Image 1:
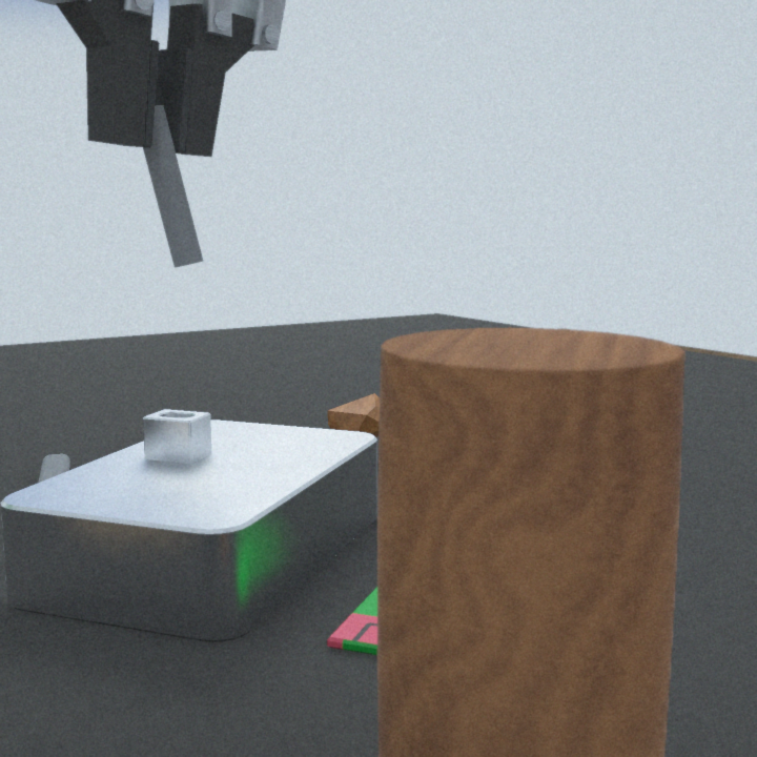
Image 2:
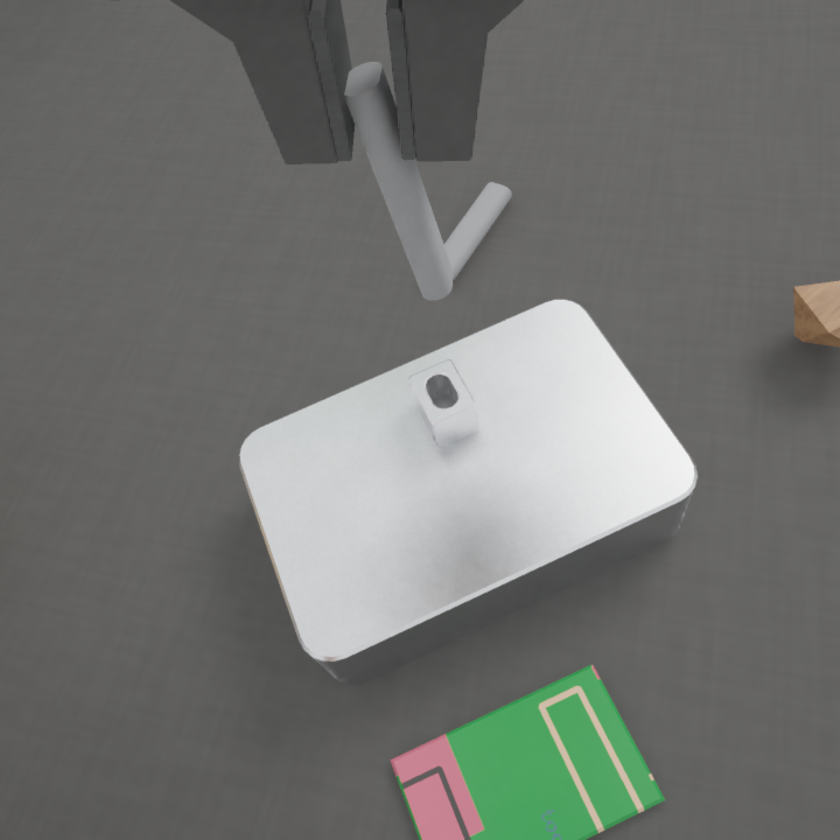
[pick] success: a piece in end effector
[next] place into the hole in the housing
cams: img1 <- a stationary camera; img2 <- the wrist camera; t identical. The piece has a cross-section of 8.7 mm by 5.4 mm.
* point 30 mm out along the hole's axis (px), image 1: (172, 295)
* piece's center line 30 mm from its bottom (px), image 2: (380, 128)
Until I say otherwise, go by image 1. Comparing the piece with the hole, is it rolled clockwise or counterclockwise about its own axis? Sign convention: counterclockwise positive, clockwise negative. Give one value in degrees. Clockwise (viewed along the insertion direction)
-25
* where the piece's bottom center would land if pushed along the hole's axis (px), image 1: (194, 413)
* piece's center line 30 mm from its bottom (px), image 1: (156, 142)
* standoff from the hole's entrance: 37.4 mm
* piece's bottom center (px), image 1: (188, 264)
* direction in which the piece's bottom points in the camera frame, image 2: [0.29, 0.61, 0.73]
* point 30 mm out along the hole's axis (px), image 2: (421, 303)
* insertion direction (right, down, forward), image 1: [0.00, 0.98, 0.17]
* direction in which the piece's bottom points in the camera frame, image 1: [0.22, 0.96, 0.17]
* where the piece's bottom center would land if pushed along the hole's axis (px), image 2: (459, 396)
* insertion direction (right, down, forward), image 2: [0.14, 0.50, 0.86]
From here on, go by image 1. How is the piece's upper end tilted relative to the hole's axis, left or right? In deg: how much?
left, 13°
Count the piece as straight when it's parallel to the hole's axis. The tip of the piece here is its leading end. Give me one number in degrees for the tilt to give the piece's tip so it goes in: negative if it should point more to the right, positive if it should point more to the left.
+13°
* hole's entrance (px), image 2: (441, 390)
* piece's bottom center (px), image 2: (437, 283)
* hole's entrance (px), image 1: (177, 414)
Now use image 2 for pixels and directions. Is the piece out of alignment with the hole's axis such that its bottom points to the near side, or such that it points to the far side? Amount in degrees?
near side, 11°
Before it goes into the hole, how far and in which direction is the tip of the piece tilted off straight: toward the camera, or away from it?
11° toward the camera
